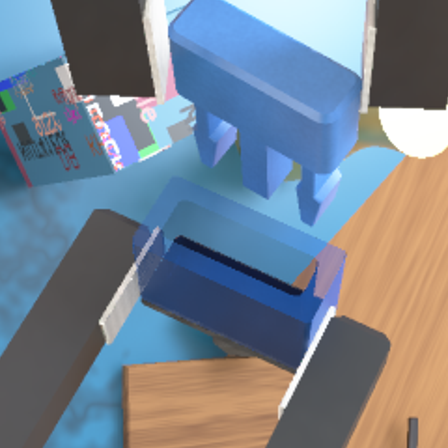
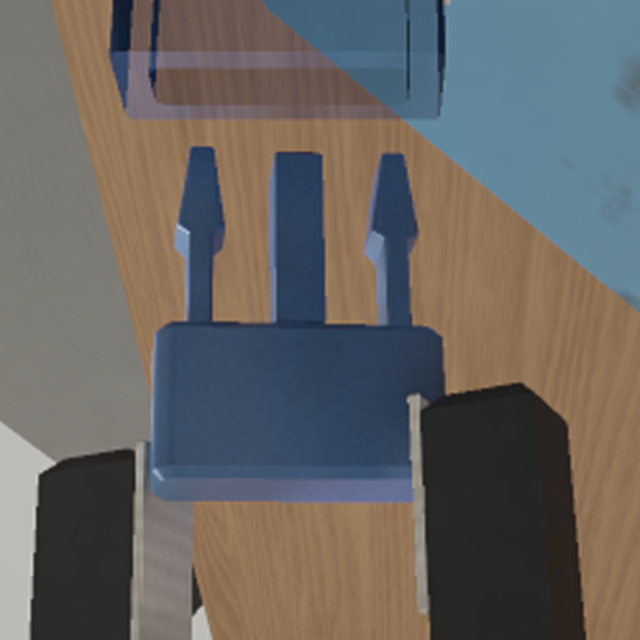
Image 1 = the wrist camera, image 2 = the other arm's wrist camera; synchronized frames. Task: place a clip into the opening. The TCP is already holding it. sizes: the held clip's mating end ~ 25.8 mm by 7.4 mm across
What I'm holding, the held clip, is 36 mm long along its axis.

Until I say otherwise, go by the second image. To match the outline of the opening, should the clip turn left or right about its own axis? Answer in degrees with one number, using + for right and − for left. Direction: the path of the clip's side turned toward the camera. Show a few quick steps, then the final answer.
Across its leading end, its midline runs from (188,161) to (399,168)
Matched to the opening, that would run from (189,167) to (400,162)
So it's rolled about 8° right
Final answer: -8
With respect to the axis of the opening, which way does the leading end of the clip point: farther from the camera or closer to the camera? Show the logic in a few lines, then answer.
Leading end at (295,165)
30 mm back along its center line: (298,429)
If it were straight, that would be at (290,432)
The difference has a component of 2.8 px closer to the camera
At about 2.66 px/mm, that's 2.8 / 2.66 = 1.1 mm
Its back end leans asin(1.1 / 30) = 2° that way, so its leading end points farther from the camera
Final answer: Farther
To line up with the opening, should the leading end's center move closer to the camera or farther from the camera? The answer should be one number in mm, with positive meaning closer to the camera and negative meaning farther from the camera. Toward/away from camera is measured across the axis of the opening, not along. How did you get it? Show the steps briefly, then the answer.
The second image: leading end at (295,165), opening at (280,87)
The first image: leading end at (267,178), opening at (239,247)
Let g be the gap along the axis, d the offset away from the second image's camera, and s the offset to the right in the second image
s ≈ 1.7 mm
In the second image it looks 8.4 mm out along the axis: 0.89 g + 0.46 d = 8.4
In the first image it looks 11.9 mm out along the axis: 0.47 g + 0.77 d + 0.43 s = 11.9
Solving: g = 2.8 mm, d = 12.8 mm
Final answer: 12.8
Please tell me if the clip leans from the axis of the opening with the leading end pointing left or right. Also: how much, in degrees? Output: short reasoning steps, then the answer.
Leading end at (295,165)
30 mm back along its center line: (298,429)
If it were straight, that would be at (290,432)
The difference has a component of 8.2 px right
At about 9.82 px/mm, that's 8.2 / 9.82 = 0.8 mm
Its back end leans asin(0.8 / 30) = 2° that way, so its leading end points left
Final answer: Left, 2 degrees
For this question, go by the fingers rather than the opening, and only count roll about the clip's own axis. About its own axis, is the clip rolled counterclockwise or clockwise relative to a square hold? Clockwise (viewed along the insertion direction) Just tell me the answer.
Clockwise
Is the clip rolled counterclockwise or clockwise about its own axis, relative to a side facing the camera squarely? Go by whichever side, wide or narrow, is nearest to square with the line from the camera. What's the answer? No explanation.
Clockwise
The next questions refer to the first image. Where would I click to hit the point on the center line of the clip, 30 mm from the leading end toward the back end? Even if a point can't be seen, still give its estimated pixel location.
(264,77)
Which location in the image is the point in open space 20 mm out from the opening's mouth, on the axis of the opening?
(240,186)
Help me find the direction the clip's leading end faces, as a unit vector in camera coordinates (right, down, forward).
[-0.05, 0.47, 0.88]
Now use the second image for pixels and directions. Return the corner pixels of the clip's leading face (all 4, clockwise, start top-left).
(190,145), (404,153), (394,183), (187,176)
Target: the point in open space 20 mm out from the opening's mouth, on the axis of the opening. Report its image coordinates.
(276,268)
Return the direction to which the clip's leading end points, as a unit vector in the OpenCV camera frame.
[-0.04, -0.90, 0.43]
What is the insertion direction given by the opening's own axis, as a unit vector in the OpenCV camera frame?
[-0.01, -0.91, 0.40]
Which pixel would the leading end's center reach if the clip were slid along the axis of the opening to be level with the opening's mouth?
(295,140)
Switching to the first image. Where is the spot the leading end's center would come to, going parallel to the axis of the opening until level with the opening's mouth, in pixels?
(267,187)
